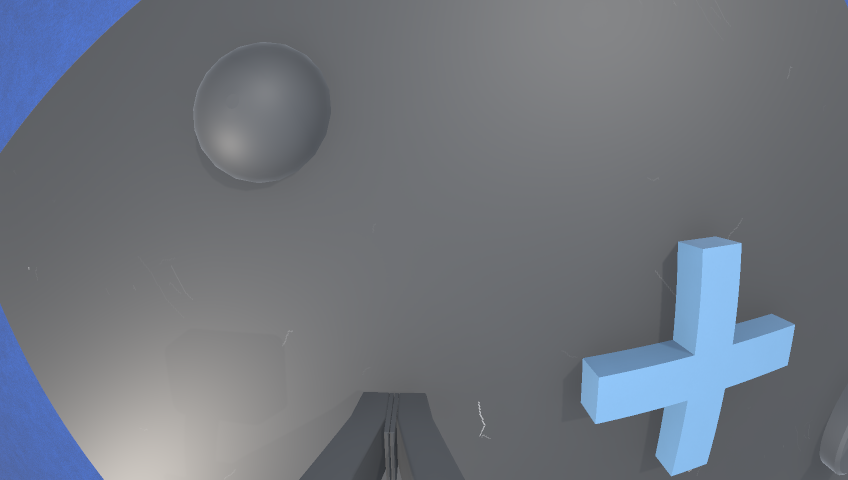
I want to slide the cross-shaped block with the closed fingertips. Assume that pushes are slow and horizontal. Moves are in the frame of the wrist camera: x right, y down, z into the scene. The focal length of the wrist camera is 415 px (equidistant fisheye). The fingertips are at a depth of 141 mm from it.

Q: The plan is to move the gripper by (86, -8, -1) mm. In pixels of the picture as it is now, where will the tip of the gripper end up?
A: (621, 386)

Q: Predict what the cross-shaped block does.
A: It slides along with almost no turn.
